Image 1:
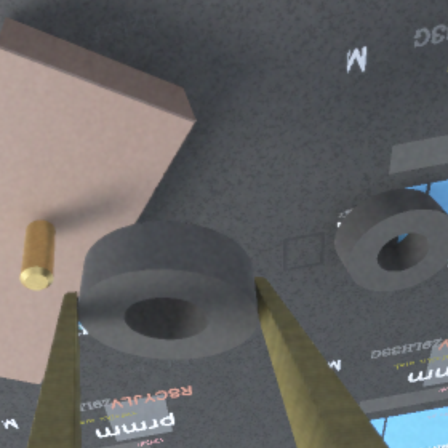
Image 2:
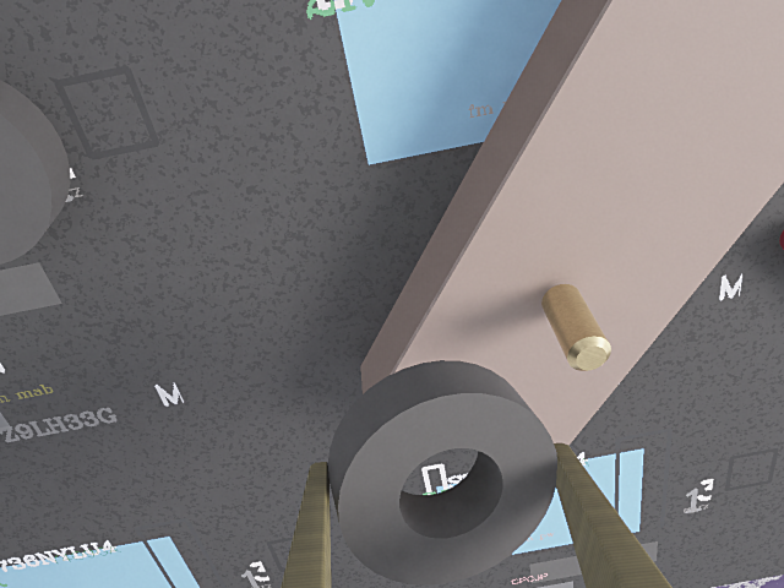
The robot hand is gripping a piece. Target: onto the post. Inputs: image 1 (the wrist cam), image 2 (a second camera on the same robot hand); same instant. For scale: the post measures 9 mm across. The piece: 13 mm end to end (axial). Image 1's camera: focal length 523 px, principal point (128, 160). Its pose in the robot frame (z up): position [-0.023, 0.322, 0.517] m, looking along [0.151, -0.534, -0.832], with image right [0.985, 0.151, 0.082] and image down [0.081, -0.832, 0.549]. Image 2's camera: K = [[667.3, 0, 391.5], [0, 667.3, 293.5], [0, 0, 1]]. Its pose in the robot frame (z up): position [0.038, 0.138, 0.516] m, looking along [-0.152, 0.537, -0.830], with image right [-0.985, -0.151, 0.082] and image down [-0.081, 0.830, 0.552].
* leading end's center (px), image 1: (167, 272)
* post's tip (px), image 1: (36, 282)
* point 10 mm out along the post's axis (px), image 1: (33, 311)
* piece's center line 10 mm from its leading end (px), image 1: (166, 309)
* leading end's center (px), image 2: (431, 453)
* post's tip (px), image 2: (591, 358)
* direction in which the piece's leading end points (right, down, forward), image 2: [-0.23, -0.36, 0.90]
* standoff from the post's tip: 11.3 mm
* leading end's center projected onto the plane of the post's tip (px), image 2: (424, 413)
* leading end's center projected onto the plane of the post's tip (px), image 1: (160, 241)

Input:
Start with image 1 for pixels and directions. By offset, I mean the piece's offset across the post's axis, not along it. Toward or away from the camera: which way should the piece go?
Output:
Away from the camera

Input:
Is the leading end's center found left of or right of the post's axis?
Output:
right

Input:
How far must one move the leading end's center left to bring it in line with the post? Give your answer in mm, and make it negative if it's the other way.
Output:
33.5

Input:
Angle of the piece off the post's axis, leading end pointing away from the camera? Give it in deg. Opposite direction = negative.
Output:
-11.8

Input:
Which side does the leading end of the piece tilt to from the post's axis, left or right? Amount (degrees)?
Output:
8.7° right
